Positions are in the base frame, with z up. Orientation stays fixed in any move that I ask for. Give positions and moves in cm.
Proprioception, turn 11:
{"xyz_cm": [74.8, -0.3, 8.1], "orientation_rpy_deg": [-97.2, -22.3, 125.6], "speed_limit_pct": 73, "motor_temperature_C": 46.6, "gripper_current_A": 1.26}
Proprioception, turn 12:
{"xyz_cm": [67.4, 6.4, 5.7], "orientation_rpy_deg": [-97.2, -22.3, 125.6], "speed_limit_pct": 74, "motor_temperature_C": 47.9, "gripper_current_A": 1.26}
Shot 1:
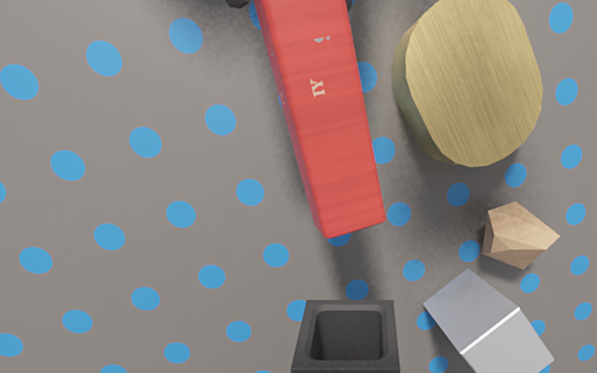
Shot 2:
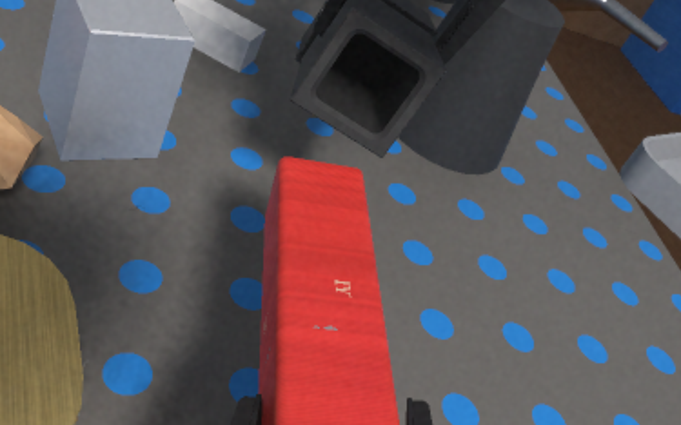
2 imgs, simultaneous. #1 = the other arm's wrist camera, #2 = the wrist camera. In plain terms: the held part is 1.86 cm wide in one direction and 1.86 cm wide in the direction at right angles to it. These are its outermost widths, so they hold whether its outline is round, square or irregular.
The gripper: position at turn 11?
[74.8, -0.3, 8.1]
